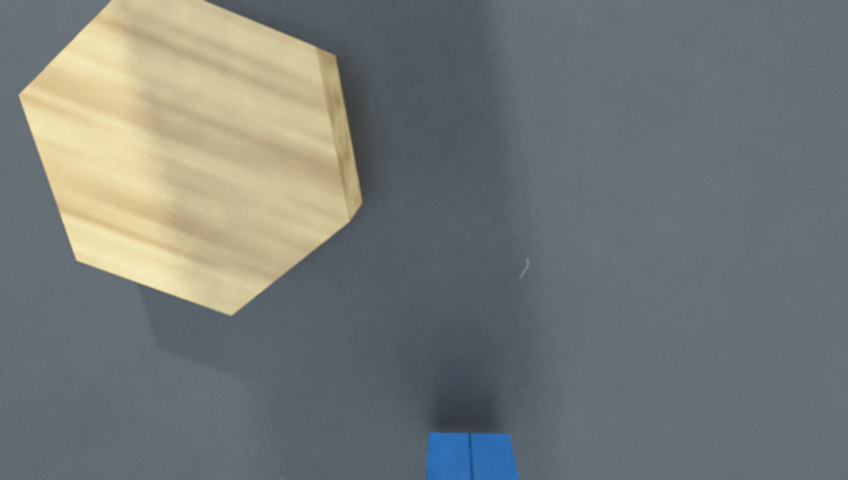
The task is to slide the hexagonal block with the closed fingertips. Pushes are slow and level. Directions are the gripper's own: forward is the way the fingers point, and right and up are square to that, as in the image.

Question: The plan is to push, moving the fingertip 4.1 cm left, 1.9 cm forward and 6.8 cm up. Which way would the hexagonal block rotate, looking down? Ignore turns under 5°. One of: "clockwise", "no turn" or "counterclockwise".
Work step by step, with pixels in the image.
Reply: The push goes from (468, 446) to (284, 158).
In the image, it goes mostly up.
The center of mass is at (209, 154). Projected to the push's height, it's at (216, 153).
The push's line passes right of the center of mass.
Pushing up, right of the center of mass, turns it counterclockwise.
Answer: counterclockwise
